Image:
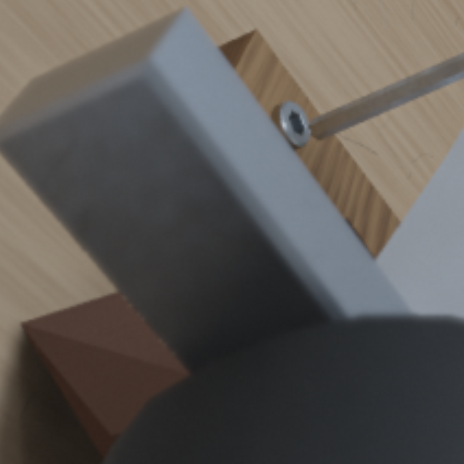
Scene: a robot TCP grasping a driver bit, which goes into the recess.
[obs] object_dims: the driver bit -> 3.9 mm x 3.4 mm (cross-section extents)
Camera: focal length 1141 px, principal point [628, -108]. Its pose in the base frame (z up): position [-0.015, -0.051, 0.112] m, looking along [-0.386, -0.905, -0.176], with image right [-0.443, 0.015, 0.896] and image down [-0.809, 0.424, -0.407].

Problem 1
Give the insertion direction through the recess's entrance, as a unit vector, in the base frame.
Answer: [0.00, 0.00, -1.00]

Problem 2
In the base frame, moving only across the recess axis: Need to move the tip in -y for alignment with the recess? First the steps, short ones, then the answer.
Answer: Move down in the image ≈ -2.3 mm, along [-0.89, 0.46, 0.00]
Move away from the camera ≈ 0.2 mm, along [-0.46, -0.89, 0.00]
y: -2.3 × 0.46 + 0.2 × -0.89 = -1.2 mm
Answer: Yes

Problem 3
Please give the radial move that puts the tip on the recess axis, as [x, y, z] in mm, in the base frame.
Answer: [2.0, -1.3, 0.0]

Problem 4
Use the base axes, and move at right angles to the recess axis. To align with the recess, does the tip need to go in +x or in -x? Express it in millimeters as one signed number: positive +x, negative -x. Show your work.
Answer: Move down in the image ≈ -2.3 mm, along [-0.89, 0.46, 0.00]
Move away from the camera ≈ 0.2 mm, along [-0.46, -0.89, 0.00]
x: -2.3 × -0.89 + 0.2 × -0.46 = 2.0 mm
Answer: 2.0

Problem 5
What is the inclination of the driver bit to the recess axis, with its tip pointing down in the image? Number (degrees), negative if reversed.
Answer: 0

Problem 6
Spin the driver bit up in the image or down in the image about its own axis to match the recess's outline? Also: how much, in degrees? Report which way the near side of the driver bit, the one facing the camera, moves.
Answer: Hard to tell from this view: somewhere between 13° up and 30° down. I'd look again from closer, or from another side.

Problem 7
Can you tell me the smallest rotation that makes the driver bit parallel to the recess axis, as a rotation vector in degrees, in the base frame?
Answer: [0, 0, 0]

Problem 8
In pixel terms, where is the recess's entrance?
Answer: [297, 122]

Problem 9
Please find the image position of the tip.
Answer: [314, 130]

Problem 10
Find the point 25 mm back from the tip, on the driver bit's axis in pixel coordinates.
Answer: [443, 74]

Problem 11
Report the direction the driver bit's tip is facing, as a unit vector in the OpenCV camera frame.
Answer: [-0.90, 0.41, 0.18]

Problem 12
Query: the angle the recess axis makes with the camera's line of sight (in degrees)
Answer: 61°

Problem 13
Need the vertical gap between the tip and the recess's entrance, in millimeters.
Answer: 2.5 mm

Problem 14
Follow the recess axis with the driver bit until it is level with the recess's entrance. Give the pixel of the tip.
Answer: [301, 135]

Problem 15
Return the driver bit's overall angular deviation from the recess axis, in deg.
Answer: 0°
